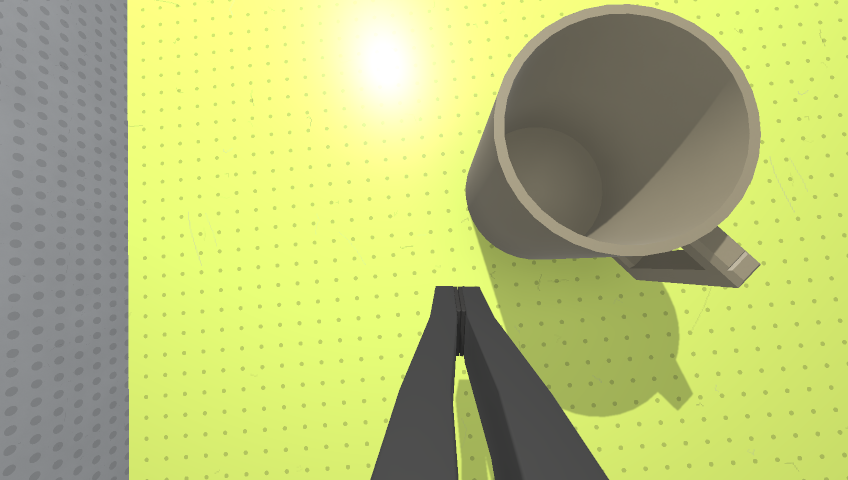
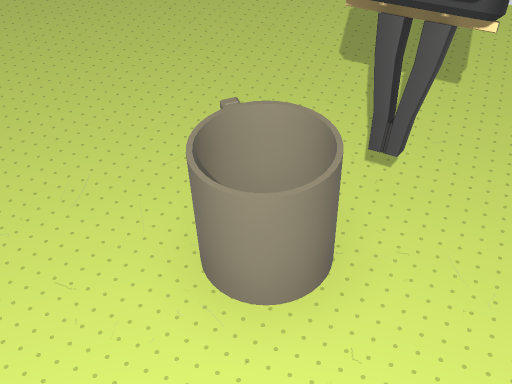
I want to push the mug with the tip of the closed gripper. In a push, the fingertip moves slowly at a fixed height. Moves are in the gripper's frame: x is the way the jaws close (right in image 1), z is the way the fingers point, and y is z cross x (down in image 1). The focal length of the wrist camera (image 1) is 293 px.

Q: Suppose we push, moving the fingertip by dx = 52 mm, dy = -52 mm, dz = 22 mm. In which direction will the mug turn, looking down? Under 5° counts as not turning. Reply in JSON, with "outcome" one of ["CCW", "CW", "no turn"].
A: {"outcome": "no turn"}
